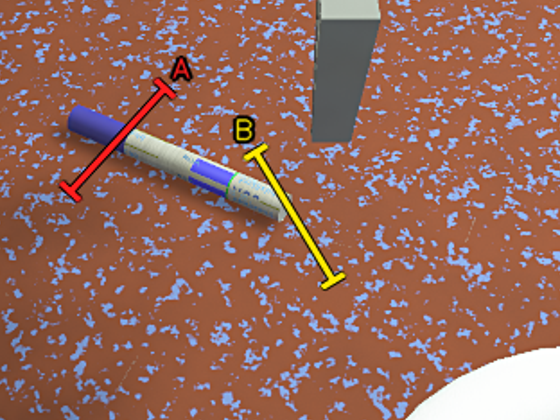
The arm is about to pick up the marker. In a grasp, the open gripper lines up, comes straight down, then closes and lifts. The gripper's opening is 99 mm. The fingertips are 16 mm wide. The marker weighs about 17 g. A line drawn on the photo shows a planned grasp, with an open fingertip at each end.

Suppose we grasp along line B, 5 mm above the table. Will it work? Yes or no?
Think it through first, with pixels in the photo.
Open fingertips: (255, 152) and (333, 280)
Way in: clear.
The fingers overlap it by 11 mm from their tips.
They only catch its edge, so the first finger pushes it aside.
Answer: No
